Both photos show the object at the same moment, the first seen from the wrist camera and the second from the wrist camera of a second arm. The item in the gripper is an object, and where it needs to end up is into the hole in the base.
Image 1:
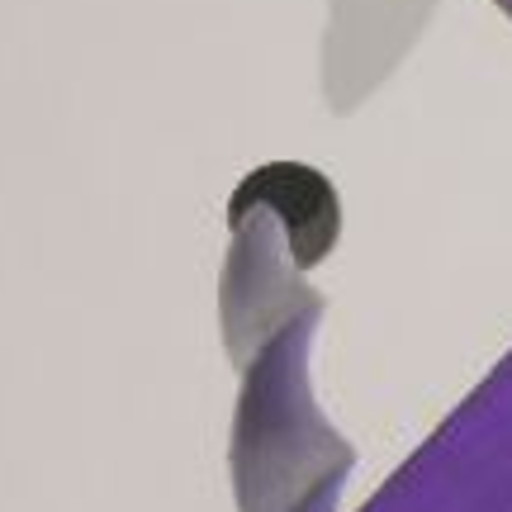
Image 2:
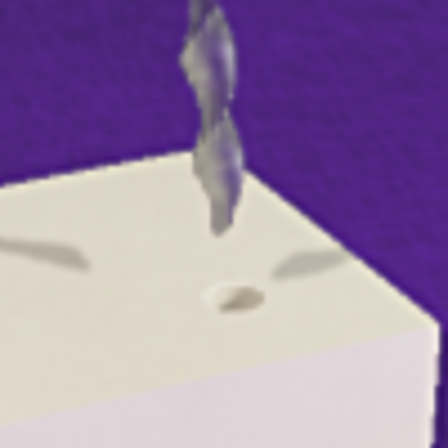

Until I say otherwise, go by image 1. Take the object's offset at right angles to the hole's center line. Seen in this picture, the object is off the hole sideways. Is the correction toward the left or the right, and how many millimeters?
Toward the right, 1.5 mm
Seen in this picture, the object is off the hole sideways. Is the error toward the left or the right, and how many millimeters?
Toward the left, 1.5 mm
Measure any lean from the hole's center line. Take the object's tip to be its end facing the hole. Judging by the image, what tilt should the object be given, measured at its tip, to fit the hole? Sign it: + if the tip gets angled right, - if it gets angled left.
2°
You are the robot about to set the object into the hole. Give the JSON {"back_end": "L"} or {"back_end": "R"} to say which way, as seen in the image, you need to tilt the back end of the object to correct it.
{"back_end": "L"}
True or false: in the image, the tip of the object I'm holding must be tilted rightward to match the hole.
True
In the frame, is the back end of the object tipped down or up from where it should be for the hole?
down
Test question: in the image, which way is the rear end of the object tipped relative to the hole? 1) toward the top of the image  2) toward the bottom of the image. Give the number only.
2
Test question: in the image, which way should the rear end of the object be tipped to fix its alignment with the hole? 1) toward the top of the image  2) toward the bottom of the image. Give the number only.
1
